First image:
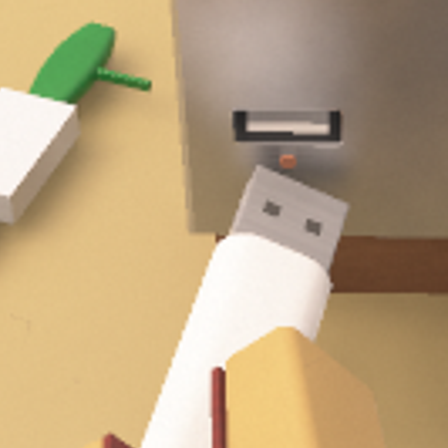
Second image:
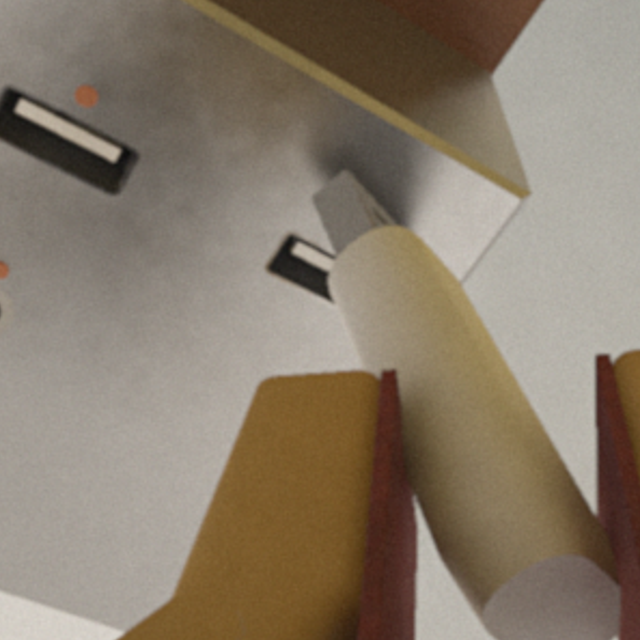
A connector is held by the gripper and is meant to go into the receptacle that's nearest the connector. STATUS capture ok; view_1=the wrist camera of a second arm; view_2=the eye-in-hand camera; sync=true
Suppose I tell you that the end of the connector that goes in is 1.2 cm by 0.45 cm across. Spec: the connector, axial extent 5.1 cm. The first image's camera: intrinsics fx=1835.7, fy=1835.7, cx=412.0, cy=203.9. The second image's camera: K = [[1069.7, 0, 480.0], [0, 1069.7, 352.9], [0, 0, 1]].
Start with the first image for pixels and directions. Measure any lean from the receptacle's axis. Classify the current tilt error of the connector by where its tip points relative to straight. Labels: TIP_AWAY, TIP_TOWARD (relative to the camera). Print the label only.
TIP_TOWARD

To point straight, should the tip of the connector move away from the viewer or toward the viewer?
away

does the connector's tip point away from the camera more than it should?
no

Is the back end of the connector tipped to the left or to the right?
left

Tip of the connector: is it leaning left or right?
Right.

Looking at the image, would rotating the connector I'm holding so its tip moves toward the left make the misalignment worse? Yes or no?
No

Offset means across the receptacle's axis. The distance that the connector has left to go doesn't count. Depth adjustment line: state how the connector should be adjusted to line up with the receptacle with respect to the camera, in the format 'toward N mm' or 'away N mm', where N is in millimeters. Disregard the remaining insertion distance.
toward 8 mm

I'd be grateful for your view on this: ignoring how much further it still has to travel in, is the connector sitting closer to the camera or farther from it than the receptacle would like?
farther

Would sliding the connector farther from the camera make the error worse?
Yes

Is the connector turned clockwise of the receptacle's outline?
Yes.

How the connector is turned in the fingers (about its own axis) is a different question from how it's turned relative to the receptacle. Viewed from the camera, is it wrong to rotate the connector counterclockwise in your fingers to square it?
Yes

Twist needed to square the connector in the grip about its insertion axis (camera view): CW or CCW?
CW

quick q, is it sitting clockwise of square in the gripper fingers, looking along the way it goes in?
no

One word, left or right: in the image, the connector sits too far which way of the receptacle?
right
